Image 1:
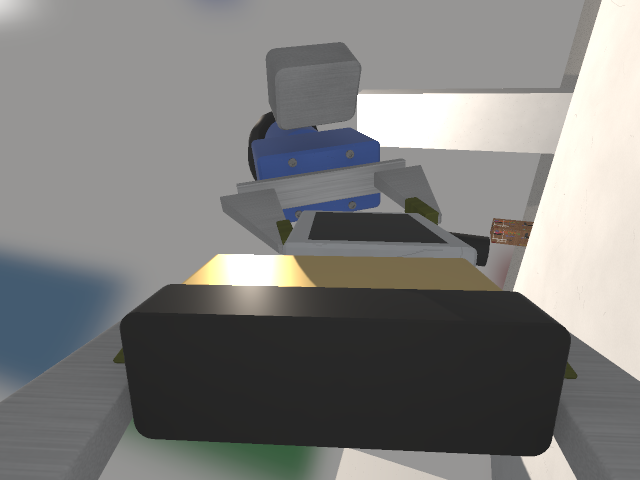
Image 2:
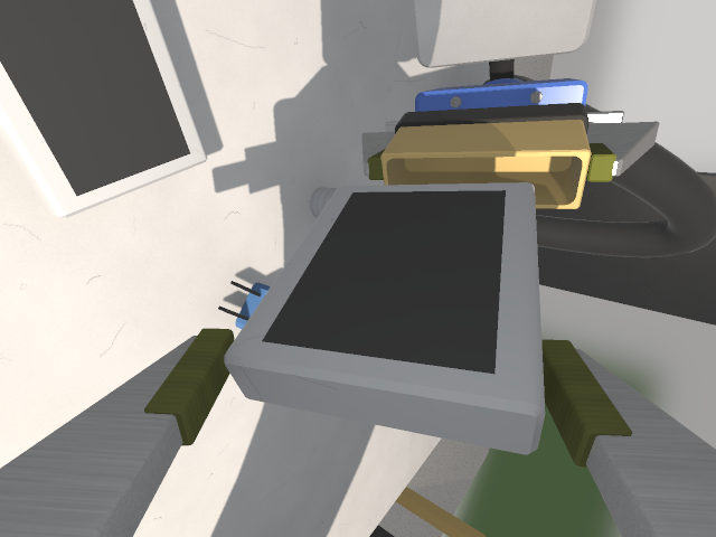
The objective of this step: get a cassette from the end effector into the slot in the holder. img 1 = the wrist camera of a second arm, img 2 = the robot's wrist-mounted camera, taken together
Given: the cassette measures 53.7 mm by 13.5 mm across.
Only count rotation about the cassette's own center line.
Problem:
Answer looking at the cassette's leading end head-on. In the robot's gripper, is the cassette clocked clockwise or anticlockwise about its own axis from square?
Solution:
Clockwise
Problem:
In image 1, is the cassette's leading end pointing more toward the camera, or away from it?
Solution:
Toward
